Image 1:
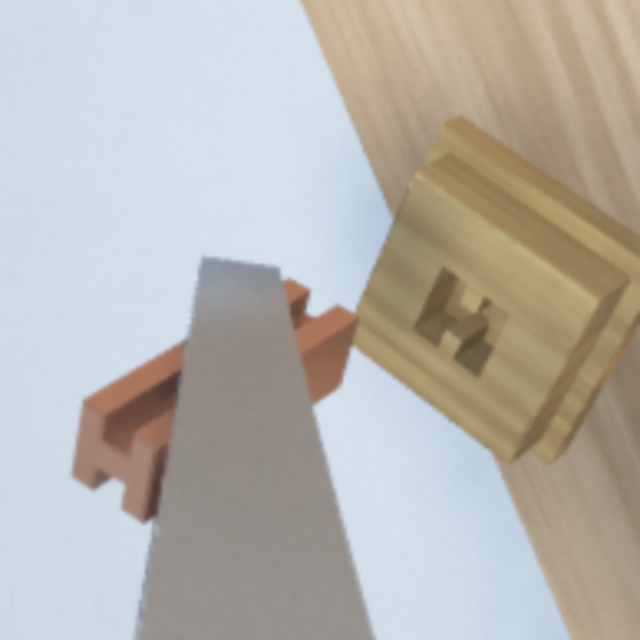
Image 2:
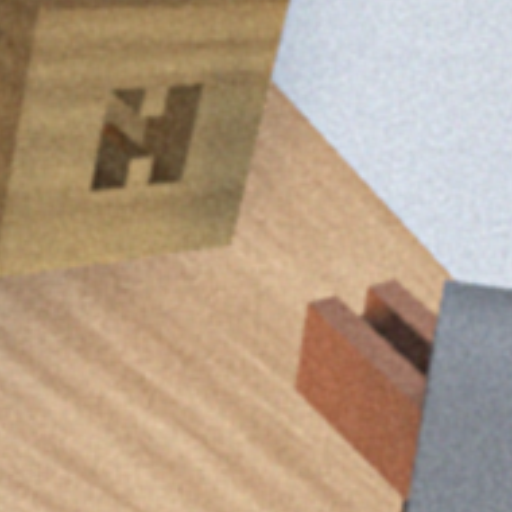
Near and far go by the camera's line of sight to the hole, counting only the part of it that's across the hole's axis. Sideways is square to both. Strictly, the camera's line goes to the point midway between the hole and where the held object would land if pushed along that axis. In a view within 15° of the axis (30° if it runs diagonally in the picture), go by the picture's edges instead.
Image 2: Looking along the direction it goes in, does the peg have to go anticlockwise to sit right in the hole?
No
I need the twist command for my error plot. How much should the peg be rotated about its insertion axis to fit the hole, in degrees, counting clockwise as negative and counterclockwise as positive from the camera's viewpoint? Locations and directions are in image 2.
-8°
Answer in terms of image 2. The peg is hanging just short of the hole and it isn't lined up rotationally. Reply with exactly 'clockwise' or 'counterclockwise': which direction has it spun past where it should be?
counterclockwise
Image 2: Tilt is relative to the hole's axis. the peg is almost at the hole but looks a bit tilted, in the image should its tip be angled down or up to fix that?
its tip should be angled down.
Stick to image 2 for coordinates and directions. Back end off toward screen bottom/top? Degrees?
Toward screen bottom, 2°
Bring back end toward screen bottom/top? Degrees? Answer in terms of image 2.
Toward screen top, 2°
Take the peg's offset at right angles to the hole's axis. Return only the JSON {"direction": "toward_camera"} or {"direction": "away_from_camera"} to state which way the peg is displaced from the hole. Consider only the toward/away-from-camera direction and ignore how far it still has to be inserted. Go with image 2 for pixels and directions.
{"direction": "away_from_camera"}
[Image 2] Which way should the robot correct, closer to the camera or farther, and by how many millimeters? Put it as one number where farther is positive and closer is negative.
-7 mm
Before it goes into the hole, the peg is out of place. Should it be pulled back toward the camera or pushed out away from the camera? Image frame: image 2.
Pulled back
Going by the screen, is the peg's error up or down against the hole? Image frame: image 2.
The error is down on the screen.
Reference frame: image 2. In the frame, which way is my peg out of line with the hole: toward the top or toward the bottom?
bottom
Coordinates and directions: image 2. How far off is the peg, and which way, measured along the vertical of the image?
1 mm toward the bottom
